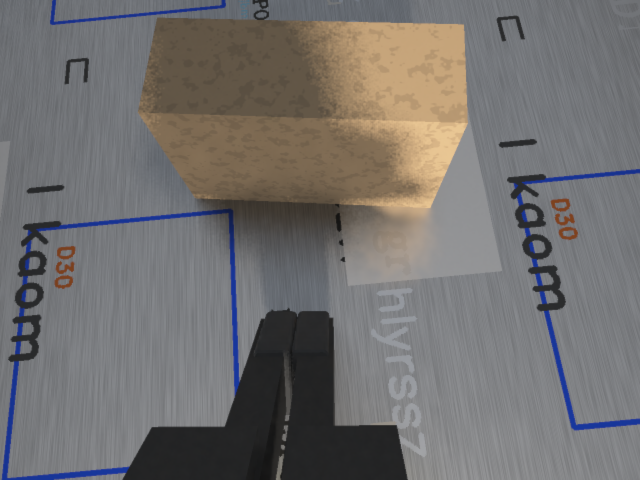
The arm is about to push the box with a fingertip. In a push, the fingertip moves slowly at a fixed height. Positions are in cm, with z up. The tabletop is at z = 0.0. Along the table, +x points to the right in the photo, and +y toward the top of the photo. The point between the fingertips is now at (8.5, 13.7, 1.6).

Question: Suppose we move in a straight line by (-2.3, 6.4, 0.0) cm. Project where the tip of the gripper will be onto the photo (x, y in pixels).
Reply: (232, 145)

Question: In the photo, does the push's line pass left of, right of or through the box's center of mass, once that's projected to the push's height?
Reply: Left of it

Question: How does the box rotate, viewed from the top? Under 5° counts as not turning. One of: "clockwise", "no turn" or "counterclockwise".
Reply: clockwise

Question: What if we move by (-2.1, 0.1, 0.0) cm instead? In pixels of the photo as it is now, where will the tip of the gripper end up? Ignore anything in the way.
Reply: (227, 337)
